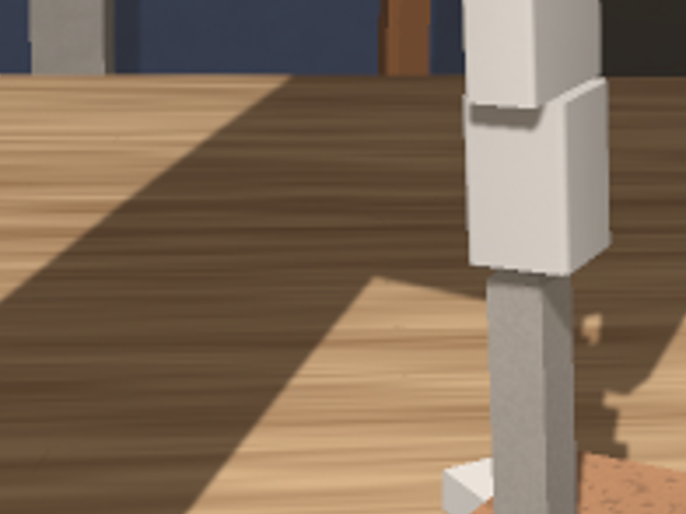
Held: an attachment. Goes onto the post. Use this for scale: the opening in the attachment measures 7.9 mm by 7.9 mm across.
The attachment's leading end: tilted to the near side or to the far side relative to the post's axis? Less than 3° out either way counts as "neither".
neither
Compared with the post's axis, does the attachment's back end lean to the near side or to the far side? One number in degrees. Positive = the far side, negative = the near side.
0
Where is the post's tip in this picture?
x=528, y=265
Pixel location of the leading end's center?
x=540, y=255
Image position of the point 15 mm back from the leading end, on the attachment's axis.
x=537, y=131
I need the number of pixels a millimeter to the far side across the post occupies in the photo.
2.7
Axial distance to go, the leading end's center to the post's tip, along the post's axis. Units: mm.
1 mm
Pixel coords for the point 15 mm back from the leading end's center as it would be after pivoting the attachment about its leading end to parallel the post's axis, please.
x=537, y=131
